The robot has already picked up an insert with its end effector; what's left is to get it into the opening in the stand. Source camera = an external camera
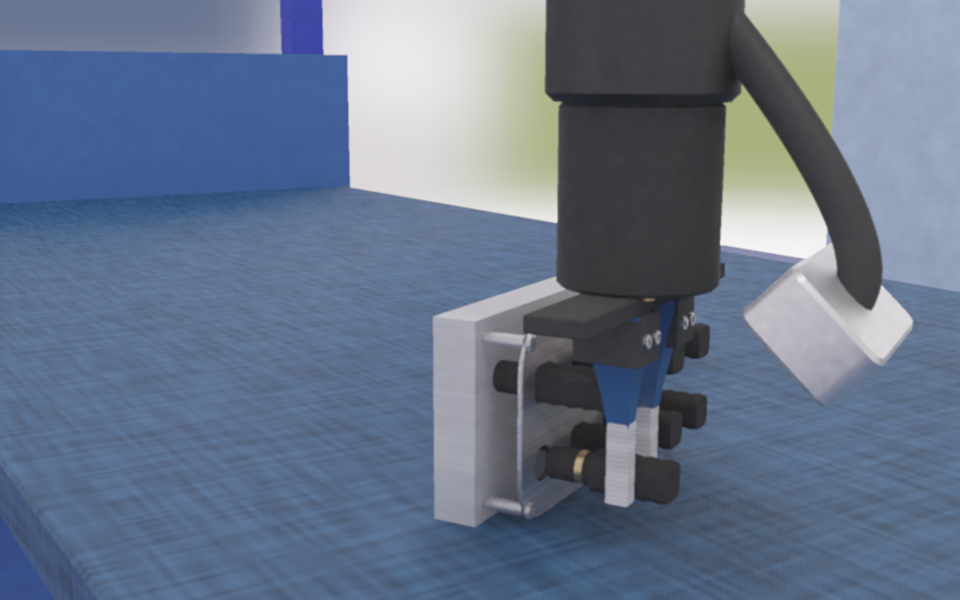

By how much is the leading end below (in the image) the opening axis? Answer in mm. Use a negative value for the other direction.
-1.1
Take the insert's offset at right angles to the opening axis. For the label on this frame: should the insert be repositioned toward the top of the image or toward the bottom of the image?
Bottom
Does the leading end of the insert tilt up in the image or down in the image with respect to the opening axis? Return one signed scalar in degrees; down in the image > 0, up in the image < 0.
0
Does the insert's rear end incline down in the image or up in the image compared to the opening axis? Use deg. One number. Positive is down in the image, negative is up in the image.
0
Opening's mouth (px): (542, 462)
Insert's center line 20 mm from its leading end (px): (601, 470)
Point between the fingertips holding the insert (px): (631, 493)
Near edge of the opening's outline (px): (535, 461)
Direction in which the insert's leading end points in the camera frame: [-0.87, -0.10, 0.48]
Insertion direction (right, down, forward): [-0.87, -0.09, 0.48]
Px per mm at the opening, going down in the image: 2.7
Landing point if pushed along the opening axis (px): (542, 459)
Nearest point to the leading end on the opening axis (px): (551, 464)
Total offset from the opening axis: 1.2 mm
